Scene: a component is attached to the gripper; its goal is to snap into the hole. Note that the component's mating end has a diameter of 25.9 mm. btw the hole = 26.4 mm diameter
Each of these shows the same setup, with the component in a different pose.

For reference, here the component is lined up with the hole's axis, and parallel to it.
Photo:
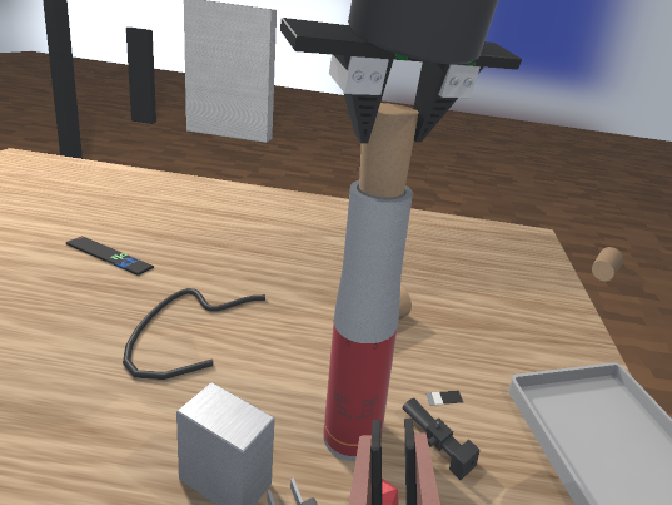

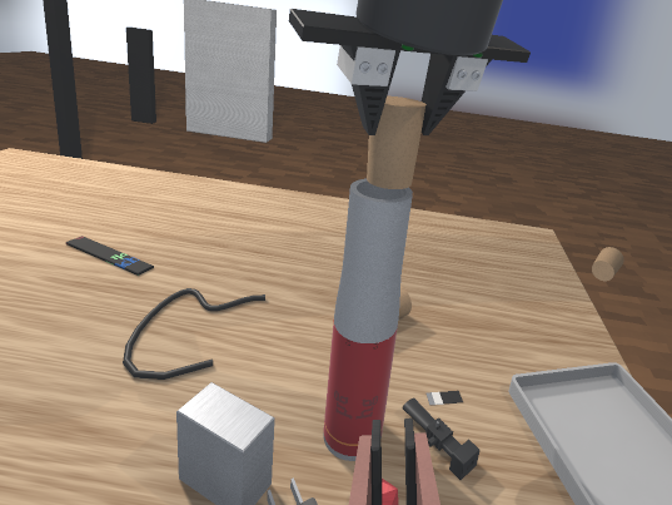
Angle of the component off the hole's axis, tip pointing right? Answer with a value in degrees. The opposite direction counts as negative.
0

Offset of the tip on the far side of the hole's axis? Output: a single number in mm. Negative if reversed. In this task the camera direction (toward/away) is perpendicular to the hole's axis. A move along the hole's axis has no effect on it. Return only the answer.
2

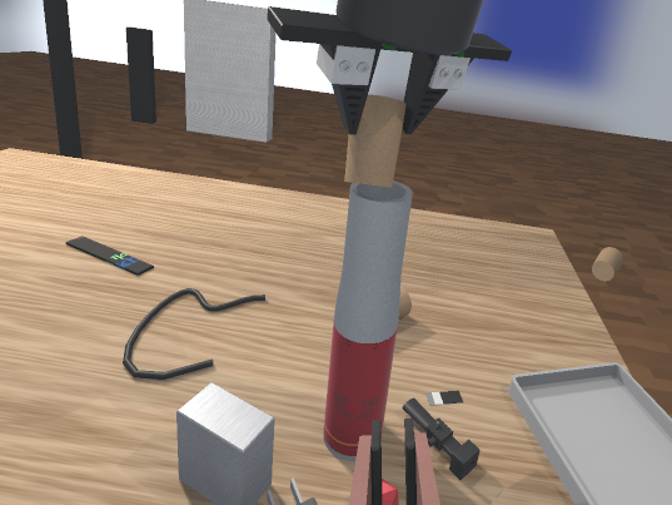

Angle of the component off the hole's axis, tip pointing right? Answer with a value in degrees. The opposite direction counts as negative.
-1

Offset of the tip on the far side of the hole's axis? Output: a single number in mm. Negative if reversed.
-9

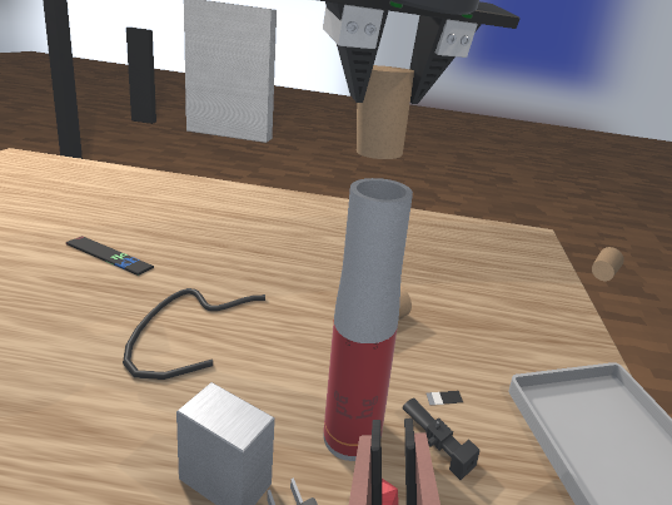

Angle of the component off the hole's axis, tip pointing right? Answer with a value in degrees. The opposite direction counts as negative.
2

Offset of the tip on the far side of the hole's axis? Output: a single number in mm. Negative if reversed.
1

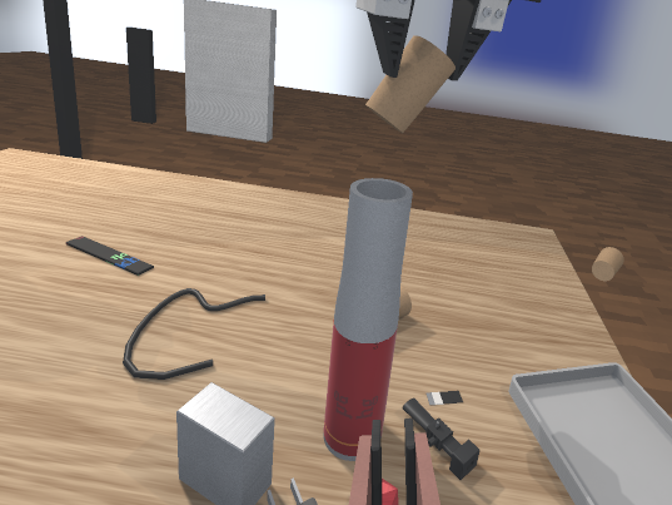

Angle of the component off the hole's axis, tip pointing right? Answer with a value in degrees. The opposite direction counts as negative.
-30

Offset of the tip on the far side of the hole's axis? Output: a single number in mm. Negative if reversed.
5

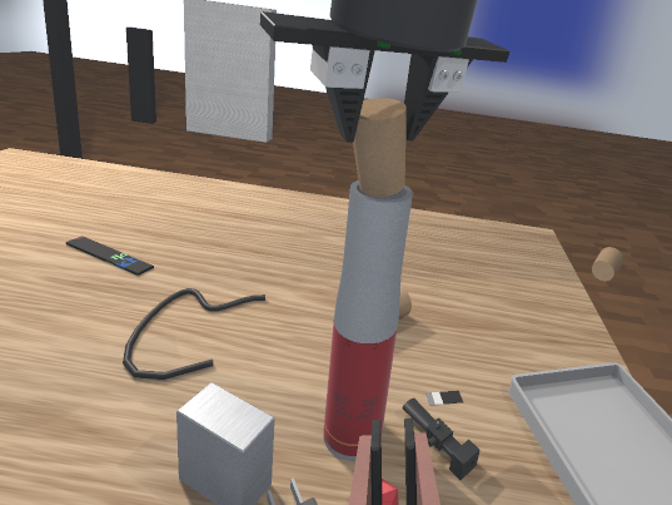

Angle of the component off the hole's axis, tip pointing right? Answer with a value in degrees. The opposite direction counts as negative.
9

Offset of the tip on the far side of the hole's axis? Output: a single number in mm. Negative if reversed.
0

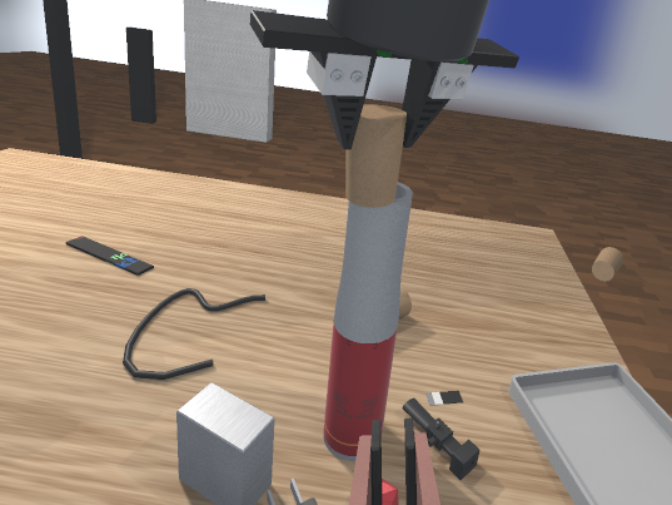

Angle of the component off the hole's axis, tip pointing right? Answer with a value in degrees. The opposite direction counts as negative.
2

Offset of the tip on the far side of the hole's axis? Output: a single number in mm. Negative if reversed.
-17

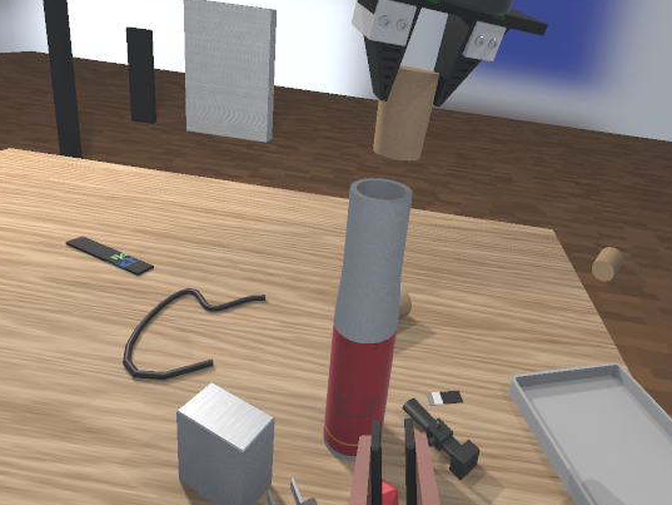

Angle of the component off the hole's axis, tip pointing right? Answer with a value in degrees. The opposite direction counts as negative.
-3

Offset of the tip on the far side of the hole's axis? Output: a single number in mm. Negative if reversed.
-3
